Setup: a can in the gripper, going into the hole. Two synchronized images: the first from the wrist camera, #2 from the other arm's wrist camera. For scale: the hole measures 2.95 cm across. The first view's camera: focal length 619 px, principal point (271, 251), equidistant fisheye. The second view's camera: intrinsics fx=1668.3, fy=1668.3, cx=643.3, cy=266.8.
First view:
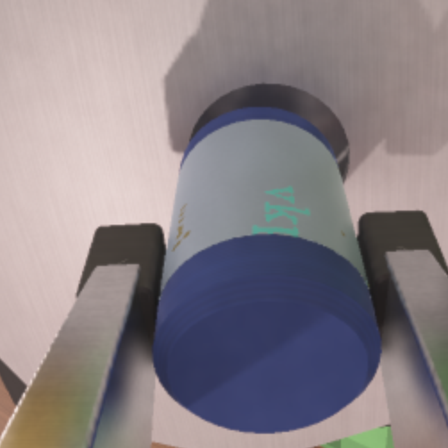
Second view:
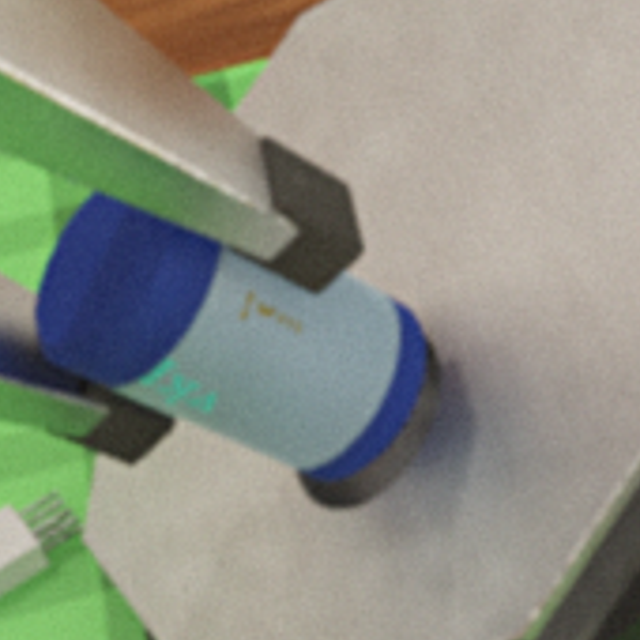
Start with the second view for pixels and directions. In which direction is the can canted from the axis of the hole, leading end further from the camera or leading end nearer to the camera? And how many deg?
3.3 degrees nearer
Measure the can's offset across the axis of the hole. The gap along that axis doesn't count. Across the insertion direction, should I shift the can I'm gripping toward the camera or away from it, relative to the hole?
I should shift it toward the camera.
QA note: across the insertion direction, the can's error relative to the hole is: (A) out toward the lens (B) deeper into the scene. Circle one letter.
B
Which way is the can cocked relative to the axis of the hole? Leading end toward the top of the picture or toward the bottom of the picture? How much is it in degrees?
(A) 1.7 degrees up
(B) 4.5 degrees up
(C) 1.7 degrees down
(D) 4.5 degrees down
A
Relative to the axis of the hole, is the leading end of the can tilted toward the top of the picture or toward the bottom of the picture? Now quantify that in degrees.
1.7 degrees up
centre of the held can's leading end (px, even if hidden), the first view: (258, 173)
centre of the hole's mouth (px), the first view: (268, 159)
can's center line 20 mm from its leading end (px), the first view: (261, 239)
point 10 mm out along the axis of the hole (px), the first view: (267, 187)
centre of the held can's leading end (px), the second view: (366, 393)
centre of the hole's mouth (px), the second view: (365, 415)
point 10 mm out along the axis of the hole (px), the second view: (317, 389)
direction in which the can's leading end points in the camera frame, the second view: [0.63, 0.42, 0.65]
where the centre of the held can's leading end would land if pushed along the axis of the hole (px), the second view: (372, 396)
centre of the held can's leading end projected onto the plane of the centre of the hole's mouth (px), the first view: (258, 170)
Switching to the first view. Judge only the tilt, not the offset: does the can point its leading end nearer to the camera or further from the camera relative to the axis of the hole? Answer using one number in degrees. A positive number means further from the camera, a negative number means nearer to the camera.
-1.5
